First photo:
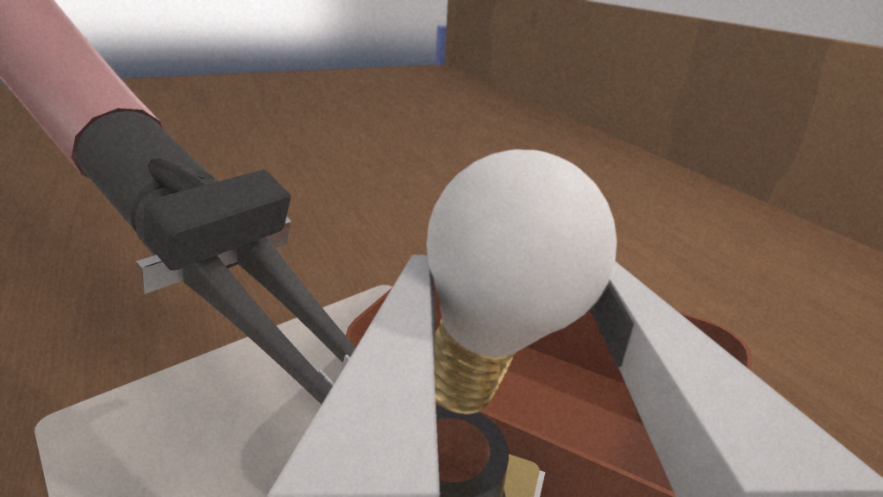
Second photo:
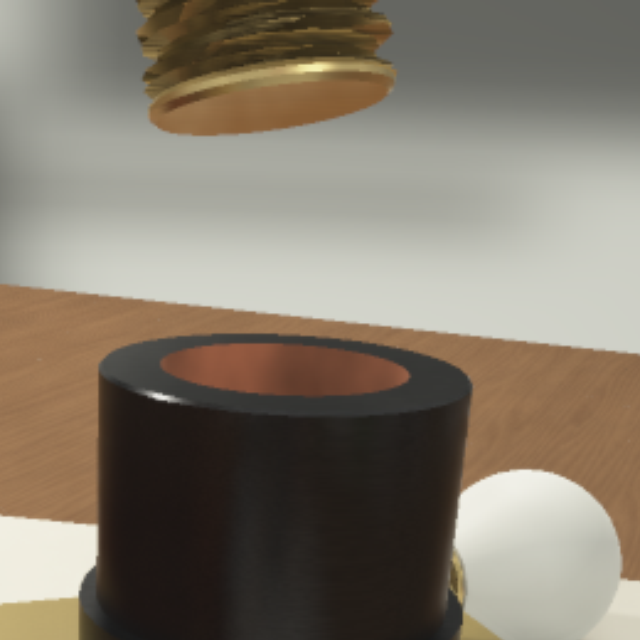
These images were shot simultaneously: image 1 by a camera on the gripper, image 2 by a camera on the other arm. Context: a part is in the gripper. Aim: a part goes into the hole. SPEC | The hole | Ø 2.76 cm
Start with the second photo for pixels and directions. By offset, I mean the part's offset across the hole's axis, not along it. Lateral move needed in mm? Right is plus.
3.0 mm

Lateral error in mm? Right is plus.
-3.0 mm

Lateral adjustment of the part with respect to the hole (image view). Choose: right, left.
Right

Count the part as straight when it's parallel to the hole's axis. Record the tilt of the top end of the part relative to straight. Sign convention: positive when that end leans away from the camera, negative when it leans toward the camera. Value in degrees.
11.2°

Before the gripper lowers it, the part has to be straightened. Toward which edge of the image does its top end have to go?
Right

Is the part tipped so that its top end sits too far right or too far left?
left

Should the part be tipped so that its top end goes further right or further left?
right

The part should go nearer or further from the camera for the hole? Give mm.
Further, 2.6 mm.

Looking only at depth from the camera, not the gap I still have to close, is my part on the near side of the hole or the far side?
It's on the near side.

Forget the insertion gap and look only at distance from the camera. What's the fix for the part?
Move it away from the camera.
